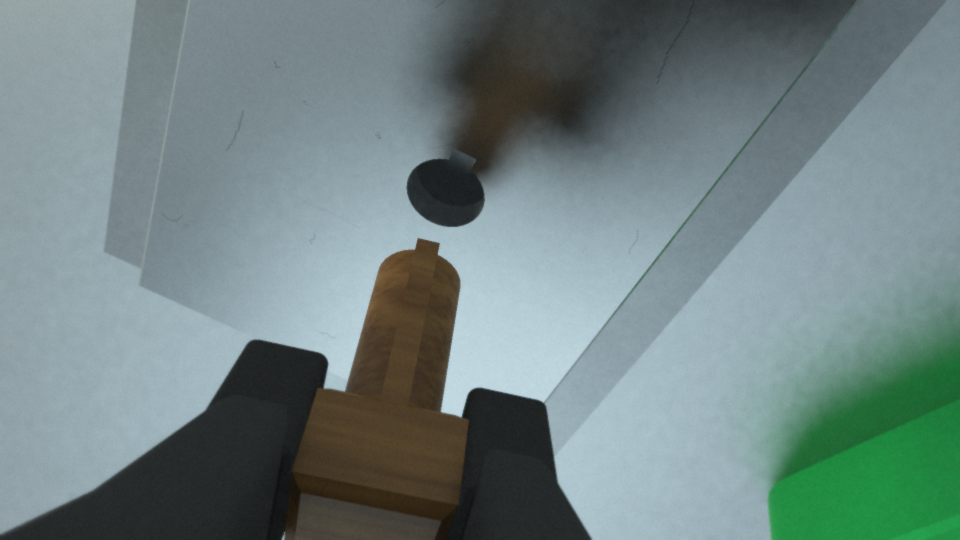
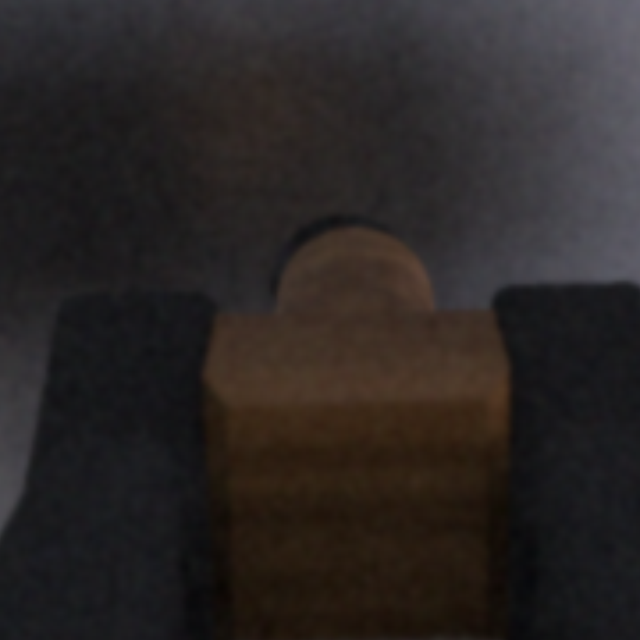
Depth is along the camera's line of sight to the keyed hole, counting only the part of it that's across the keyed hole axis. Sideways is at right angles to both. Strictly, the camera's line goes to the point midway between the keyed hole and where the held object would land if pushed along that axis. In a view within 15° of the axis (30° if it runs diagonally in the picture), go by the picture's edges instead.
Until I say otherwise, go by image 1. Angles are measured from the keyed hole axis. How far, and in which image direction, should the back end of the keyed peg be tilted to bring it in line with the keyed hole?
7.5° to the left
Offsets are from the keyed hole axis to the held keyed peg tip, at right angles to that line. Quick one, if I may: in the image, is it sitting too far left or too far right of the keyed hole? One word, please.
right
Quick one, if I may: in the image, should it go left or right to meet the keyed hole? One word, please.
left
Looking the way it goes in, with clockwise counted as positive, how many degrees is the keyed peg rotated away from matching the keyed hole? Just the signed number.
-10.0
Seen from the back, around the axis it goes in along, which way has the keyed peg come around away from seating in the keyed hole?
Counterclockwise
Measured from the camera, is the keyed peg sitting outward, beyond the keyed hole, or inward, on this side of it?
Outward
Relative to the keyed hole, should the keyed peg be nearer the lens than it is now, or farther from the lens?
Nearer
